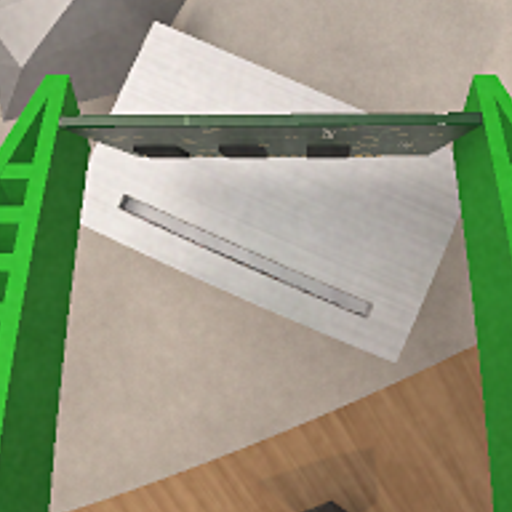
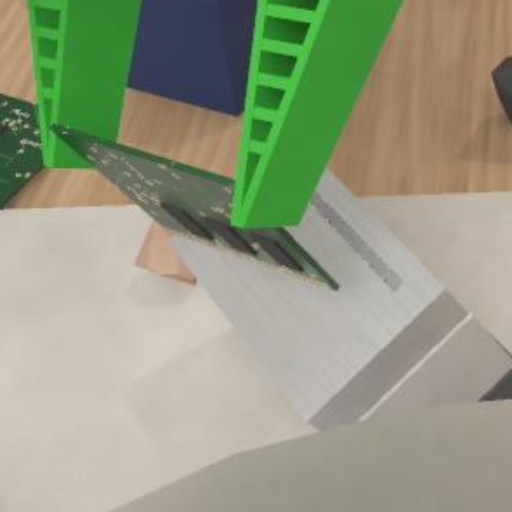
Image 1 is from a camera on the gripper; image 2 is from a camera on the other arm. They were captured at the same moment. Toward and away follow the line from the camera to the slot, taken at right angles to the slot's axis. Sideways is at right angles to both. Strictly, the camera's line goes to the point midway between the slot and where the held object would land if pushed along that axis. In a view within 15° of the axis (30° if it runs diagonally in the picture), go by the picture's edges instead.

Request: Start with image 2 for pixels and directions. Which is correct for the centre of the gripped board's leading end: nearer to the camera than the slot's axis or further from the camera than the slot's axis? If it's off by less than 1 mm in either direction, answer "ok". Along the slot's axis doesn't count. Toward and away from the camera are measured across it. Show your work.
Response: Leading end at [250, 257], slot at [337, 222]
Gap along the axis ≈ 14.8 mm
Pushed straight in, it lands at [279, 282]
Its miss has a component of 0.8 px further from the camera
Scale that way ≈ 2.94 px/mm
Offset = 0.8 / 2.94 = 0.3 mm
So: ok
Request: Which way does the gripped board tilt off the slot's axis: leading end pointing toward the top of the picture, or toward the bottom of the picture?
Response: Down
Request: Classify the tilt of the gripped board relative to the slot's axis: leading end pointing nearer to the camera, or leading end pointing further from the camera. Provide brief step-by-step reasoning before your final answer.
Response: If it were straight, the gripped board would be seen about 42° from end-on
It's seen about 40° from end-on
Its tail end leans 42 - 40 = 2° nearer to the camera, so its leading end points further from the camera
So: Further
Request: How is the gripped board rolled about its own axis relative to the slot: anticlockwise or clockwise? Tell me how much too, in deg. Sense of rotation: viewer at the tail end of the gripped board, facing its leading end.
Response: Anticlockwise, 24°
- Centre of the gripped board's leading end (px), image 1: [282, 153]
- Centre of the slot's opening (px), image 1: [244, 257]
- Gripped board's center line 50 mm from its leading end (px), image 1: [267, 121]
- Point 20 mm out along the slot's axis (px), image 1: [241, 260]
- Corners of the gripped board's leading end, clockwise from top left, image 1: [143, 149], [423, 147], [423, 156], [143, 157]
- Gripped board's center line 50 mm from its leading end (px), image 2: [140, 155]
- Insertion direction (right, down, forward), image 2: [0.41, 0.45, 0.79]
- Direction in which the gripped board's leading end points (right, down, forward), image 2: [0.36, 0.45, 0.82]
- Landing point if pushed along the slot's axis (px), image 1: [281, 160]
